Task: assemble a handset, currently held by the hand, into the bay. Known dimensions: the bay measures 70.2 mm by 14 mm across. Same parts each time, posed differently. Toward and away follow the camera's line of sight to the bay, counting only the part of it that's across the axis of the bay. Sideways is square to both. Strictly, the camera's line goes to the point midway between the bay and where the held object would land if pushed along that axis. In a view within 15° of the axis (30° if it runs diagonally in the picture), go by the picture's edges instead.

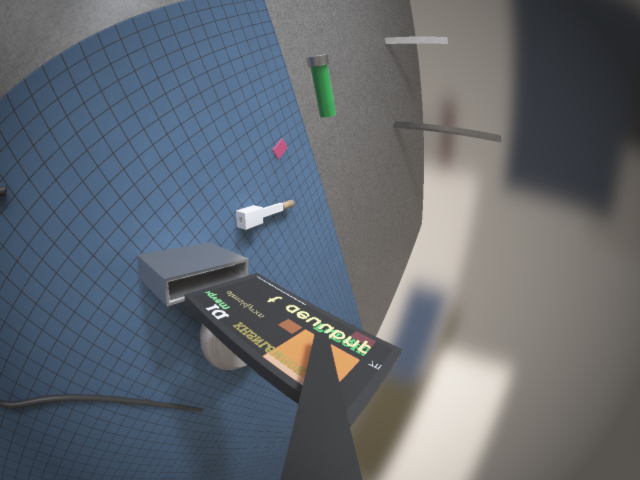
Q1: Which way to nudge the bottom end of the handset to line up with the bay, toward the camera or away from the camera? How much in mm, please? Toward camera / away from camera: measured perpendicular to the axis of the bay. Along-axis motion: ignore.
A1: Toward, 4.5 mm

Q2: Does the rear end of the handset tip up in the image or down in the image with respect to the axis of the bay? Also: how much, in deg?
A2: Down, 5.3°
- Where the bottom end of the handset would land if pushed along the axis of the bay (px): (214, 282)
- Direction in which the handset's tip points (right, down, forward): [-0.81, -0.31, 0.50]

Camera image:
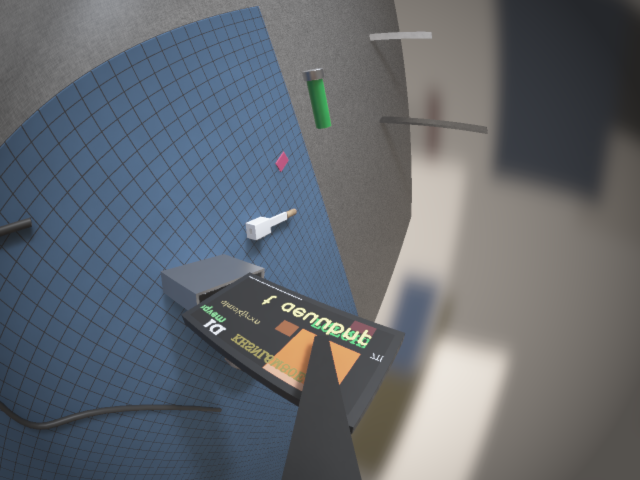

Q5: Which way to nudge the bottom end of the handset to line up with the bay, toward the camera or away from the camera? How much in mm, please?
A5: Away, 24.4 mm

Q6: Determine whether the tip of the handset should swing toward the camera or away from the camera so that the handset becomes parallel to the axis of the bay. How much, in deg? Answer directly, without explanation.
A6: Toward, 1.3°

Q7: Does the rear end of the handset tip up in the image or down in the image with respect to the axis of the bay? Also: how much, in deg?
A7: Down, 2.8°
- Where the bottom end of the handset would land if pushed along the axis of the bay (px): (210, 291)
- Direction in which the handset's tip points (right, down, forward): [-0.85, -0.23, 0.48]

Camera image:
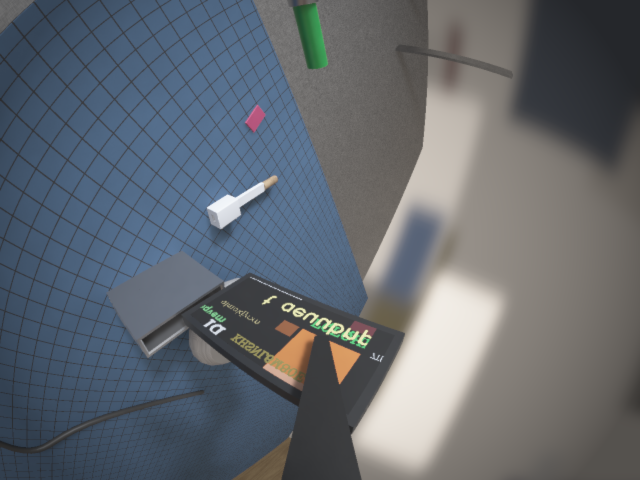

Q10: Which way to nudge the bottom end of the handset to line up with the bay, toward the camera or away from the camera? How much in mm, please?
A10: Toward, 10.4 mm

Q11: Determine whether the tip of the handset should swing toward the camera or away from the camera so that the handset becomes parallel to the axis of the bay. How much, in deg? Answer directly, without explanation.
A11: Toward, 9.1°

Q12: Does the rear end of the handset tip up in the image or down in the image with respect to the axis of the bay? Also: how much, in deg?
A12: Up, 2.6°
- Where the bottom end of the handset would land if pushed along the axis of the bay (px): (216, 294)
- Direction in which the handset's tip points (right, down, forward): [-0.85, -0.23, 0.48]

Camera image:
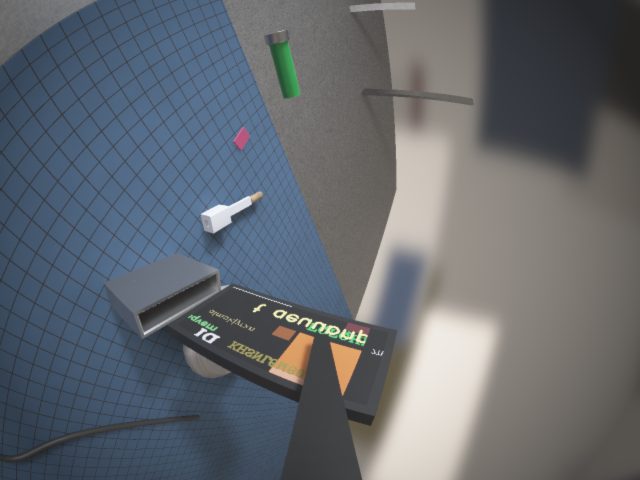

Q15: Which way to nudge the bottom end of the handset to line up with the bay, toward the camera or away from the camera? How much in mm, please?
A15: Toward, 8.1 mm

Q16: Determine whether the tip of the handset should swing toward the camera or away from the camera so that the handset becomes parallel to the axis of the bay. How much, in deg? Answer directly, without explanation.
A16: Away, 2.3°

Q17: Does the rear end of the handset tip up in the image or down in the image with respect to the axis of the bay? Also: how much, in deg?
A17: Up, 2.6°
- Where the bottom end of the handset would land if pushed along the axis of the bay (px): (192, 300)
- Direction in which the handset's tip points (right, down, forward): [-0.93, -0.18, 0.33]

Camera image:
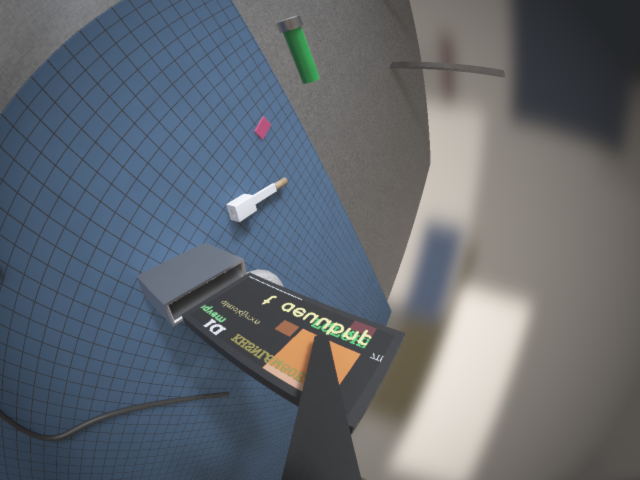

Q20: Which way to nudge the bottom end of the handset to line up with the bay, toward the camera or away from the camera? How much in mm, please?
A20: 0.0 mm

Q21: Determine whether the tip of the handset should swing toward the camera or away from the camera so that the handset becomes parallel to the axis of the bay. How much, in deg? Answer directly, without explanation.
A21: 0.0°

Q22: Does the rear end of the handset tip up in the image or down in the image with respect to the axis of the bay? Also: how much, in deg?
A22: 0.0°
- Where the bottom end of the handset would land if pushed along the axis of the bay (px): (209, 290)
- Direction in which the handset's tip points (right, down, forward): [-0.85, -0.23, 0.48]

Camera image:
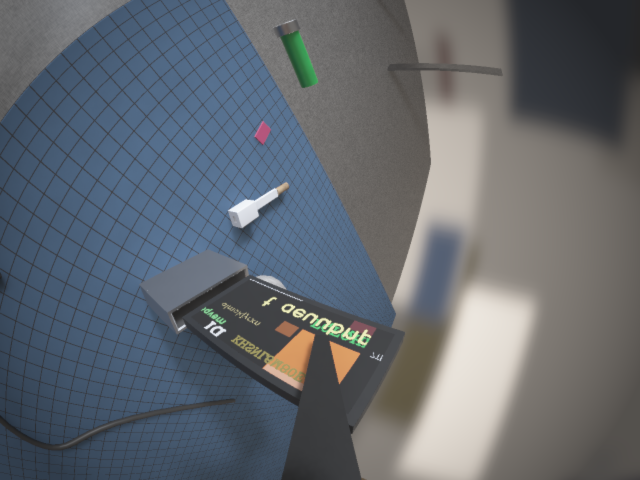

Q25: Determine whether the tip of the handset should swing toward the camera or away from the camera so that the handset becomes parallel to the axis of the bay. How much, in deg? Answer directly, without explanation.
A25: Away, 0.3°

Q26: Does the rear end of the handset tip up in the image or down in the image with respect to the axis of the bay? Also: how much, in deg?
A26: Down, 0.3°
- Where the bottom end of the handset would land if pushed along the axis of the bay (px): (213, 295)
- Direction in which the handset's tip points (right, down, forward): [-0.85, -0.20, 0.49]

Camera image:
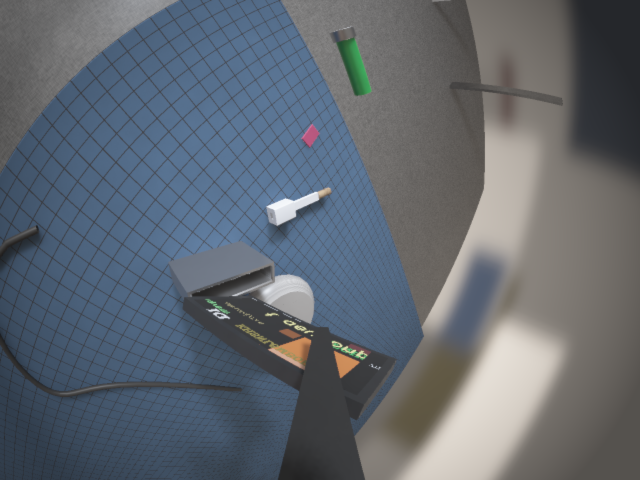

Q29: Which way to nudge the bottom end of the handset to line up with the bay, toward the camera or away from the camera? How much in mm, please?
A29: Away, 5.6 mm

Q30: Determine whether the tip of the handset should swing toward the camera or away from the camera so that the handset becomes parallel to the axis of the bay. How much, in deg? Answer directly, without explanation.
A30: Away, 5.2°

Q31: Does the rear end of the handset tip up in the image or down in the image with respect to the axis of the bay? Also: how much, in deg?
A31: Up, 11.6°
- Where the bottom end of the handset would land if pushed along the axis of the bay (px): (216, 297)
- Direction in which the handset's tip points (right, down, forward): [-0.85, -0.23, 0.48]
